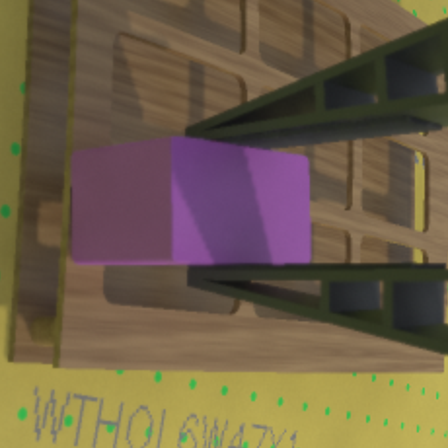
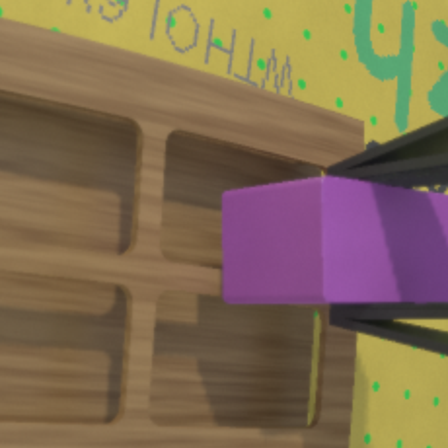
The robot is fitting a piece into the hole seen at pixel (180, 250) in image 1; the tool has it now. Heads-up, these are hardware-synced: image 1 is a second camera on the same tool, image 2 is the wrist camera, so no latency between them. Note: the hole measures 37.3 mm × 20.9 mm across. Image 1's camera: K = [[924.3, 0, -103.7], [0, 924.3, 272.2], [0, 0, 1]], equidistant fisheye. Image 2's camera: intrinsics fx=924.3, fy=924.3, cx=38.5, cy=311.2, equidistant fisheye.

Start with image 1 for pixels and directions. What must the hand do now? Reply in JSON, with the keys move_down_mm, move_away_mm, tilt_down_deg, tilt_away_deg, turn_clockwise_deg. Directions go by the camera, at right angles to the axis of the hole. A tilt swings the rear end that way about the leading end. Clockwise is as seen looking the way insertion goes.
{"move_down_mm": 6.9, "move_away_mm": 8.8, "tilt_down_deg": 0, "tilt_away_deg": 2, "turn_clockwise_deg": 5}
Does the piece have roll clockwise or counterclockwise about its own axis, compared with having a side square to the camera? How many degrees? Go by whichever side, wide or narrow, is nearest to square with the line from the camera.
5° clockwise
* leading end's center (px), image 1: (147, 211)
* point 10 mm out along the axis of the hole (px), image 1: (224, 249)
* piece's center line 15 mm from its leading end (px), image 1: (215, 207)
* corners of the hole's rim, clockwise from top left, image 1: (108, 175), (245, 205), (239, 315), (101, 303)
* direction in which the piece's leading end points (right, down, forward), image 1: [-0.50, 0.00, 0.87]
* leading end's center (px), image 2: (297, 251)
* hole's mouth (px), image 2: (253, 210)
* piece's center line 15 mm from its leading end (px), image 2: (364, 246)
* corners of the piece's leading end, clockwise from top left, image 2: (221, 190), (360, 206), (361, 304), (222, 303)
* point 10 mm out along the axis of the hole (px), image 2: (296, 204)
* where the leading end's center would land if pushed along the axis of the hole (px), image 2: (294, 251)
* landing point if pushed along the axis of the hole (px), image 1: (144, 211)
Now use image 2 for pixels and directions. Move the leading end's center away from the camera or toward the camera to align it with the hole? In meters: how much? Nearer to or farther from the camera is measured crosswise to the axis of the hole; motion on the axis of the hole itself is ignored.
0.008 m toward
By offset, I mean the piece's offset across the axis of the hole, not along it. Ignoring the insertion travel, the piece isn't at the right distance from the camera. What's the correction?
Bring it closer to the camera.
